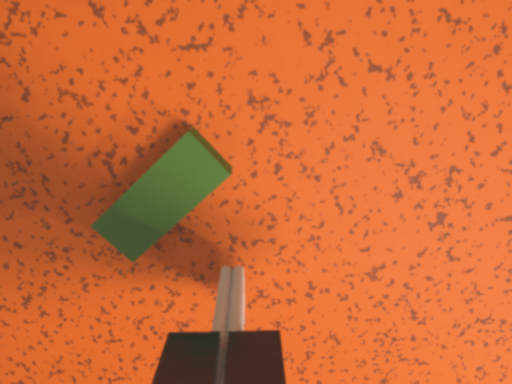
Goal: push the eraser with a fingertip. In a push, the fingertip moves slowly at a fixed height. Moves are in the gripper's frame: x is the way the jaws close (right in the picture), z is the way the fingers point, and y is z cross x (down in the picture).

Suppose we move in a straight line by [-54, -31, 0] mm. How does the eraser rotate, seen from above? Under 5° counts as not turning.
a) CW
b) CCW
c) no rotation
a
